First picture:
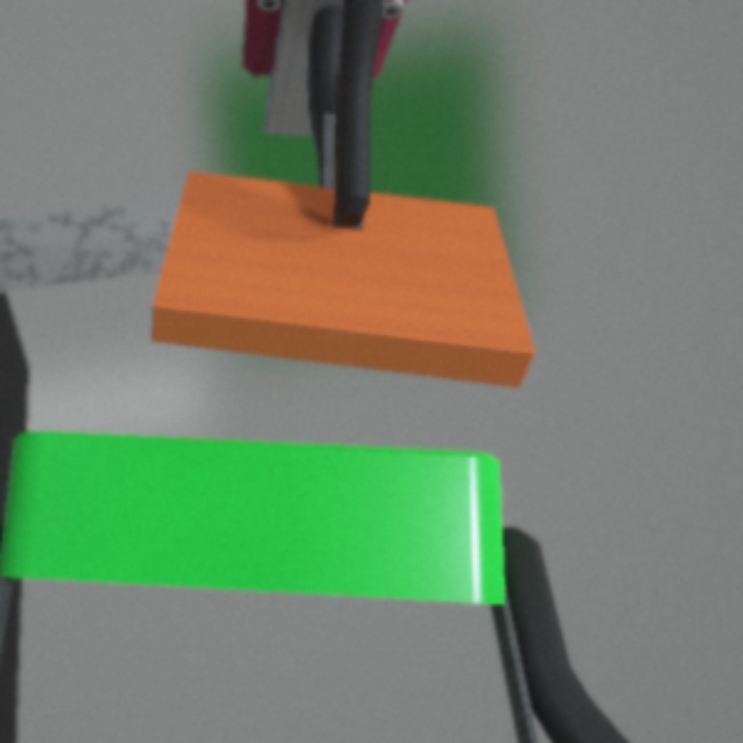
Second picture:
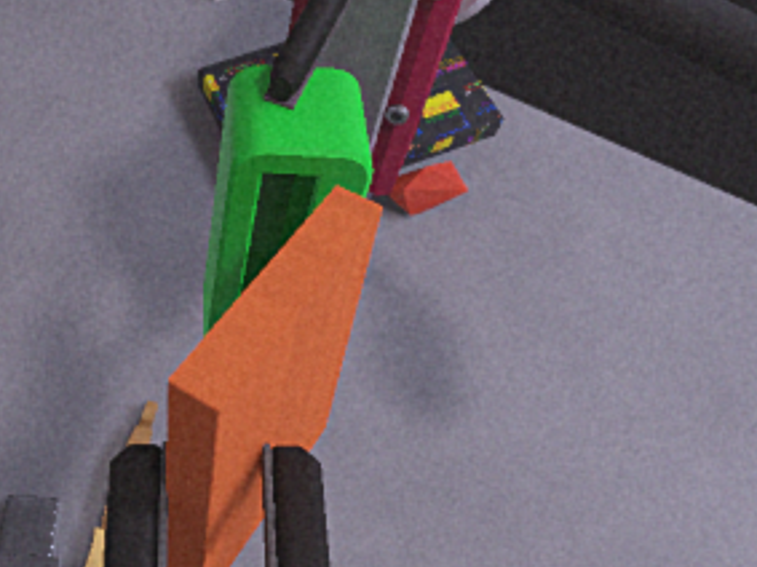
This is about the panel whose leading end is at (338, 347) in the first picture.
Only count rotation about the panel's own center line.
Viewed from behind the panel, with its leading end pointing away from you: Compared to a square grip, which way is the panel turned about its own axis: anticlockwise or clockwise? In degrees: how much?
Clockwise, 2 degrees

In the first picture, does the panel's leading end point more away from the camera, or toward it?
Toward
